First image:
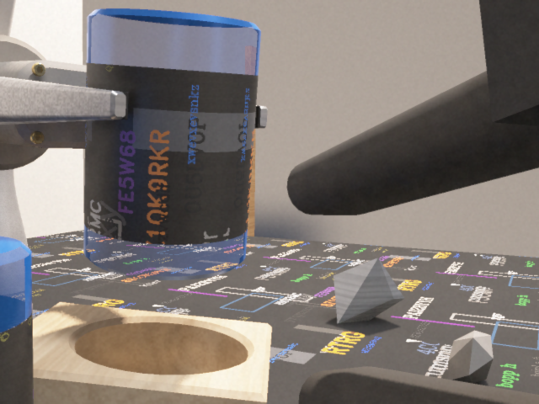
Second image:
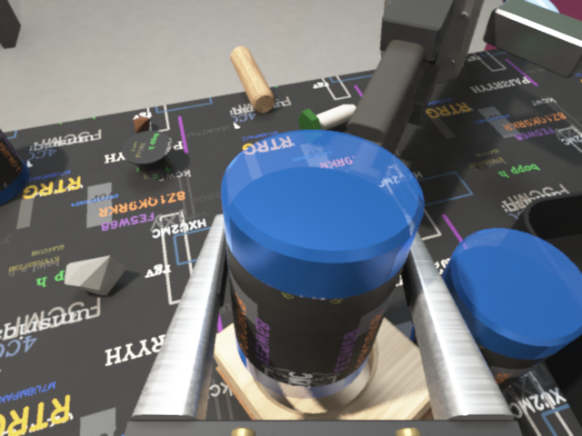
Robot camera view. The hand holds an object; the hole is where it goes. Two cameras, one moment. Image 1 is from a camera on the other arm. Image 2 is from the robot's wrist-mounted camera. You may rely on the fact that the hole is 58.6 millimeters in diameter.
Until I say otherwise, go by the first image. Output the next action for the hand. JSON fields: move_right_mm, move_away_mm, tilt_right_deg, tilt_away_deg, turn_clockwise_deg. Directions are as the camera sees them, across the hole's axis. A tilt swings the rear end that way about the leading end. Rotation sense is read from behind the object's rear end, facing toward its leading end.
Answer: {"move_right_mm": 1.7, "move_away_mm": -7.5, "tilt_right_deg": 2, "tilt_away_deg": 7, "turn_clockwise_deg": 0}
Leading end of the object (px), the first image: (166,255)
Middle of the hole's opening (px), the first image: (163,341)
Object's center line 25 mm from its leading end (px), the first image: (169,186)
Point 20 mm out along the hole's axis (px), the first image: (168,284)
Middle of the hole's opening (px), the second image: (312,346)
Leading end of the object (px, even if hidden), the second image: (302,332)
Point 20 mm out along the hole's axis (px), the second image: (311,327)
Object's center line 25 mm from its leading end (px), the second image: (307,297)
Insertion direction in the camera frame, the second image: [0.06, 0.67, 0.74]
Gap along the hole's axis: 28.3 mm
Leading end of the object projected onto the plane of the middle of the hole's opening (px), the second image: (305,360)
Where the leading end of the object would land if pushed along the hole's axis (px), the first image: (159,334)

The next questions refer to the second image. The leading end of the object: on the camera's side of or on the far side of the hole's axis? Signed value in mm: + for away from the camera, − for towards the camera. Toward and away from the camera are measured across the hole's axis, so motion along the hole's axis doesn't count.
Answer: -6.7
